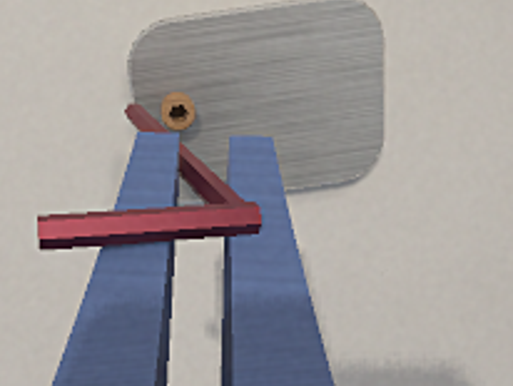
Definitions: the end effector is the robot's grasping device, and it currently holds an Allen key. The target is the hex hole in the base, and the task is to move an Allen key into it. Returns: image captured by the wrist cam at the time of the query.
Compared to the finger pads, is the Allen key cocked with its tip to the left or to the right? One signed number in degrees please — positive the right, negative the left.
-17
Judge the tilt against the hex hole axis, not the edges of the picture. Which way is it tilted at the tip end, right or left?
left
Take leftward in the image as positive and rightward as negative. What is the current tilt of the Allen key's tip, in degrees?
11°
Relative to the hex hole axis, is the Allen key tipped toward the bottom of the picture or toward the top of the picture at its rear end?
Up
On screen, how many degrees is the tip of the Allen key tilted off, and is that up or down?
2°, down
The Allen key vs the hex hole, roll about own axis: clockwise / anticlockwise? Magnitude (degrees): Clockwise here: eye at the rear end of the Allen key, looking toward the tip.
Can't tell exactly from this view: probably between 14° clockwise and 18° anticlockwise. A closer look or another angle would help.
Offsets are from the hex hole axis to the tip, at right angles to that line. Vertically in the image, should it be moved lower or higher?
Lower
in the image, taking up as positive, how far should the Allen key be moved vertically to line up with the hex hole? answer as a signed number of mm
-1 mm
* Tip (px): [133, 111]
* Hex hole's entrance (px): [178, 114]
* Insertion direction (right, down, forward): [-0.03, -0.37, 0.93]
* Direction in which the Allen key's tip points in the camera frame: [-0.23, -0.34, 0.91]
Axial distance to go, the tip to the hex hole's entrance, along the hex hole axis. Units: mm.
Unclear from nearly end-on: roughly 0 to 10 mm. A side view would help.
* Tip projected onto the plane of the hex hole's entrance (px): [133, 110]
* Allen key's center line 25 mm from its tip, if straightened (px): [132, 138]
